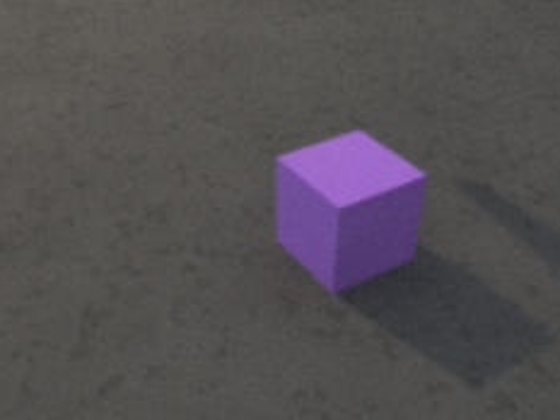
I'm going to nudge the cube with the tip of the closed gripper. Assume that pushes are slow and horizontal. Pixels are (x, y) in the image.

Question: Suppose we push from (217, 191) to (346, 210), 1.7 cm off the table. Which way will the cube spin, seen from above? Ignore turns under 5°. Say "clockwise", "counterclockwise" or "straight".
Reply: straight
